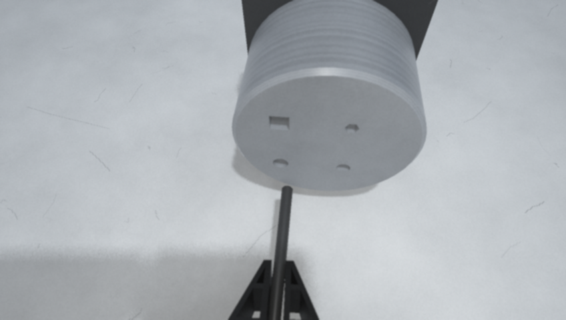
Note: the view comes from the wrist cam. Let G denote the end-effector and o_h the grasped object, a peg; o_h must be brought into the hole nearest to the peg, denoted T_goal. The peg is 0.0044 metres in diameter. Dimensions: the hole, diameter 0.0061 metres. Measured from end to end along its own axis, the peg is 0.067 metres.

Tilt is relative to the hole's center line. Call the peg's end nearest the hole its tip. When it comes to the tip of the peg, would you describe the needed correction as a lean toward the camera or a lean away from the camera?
Away
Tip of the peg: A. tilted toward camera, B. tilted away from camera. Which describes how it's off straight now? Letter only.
A
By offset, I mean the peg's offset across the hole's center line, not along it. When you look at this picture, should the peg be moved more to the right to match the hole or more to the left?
left
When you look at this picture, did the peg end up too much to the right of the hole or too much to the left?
right
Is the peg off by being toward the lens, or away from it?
Away from the lens, 5.0 mm.
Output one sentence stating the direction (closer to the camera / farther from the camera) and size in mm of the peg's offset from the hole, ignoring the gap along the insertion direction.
The peg is 5.0 mm farther from the camera.
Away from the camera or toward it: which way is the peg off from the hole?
away
